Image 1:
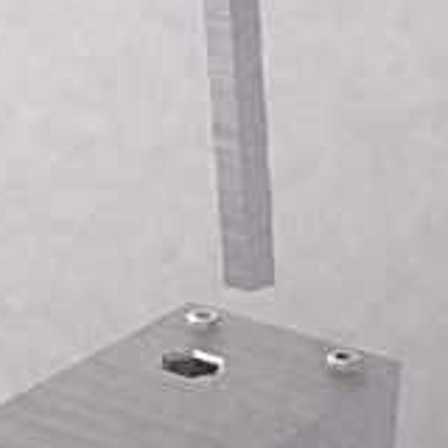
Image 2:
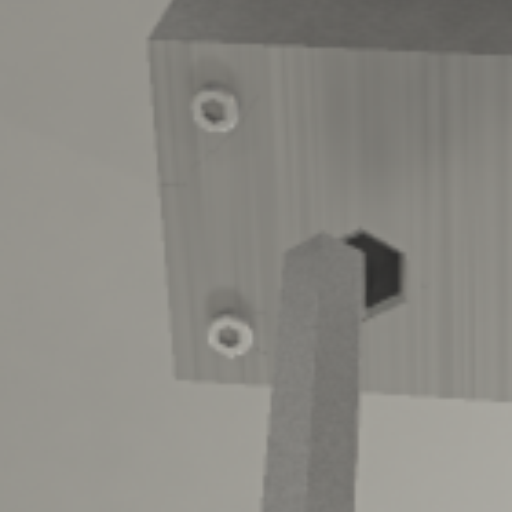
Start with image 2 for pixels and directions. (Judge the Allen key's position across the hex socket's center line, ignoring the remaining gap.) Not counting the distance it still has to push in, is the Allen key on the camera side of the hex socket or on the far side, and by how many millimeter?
On the camera side, 7.0 mm.

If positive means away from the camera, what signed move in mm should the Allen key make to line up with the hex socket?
+7.0 mm

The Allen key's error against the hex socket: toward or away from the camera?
Toward

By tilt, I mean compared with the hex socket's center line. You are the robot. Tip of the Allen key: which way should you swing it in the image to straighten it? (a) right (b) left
a

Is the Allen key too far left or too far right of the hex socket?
left

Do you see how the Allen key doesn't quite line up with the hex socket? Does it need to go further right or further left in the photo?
It needs to go further right.
